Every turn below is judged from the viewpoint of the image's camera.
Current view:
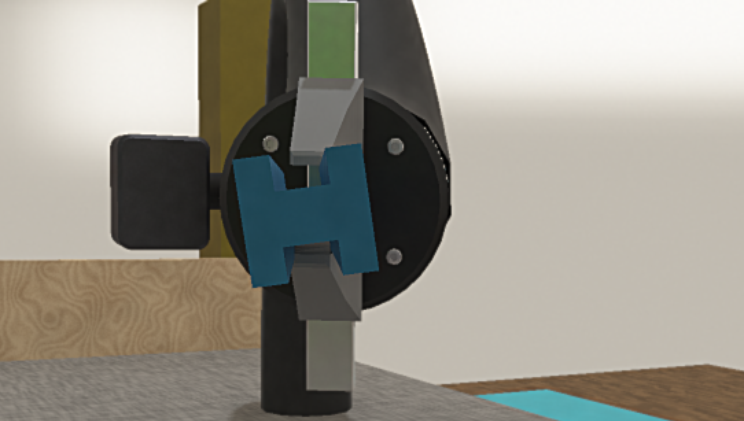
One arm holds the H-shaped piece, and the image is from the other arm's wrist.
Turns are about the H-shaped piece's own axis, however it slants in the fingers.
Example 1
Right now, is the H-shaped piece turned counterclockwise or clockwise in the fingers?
Counterclockwise
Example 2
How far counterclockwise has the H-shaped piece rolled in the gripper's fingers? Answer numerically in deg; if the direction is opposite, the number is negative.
8
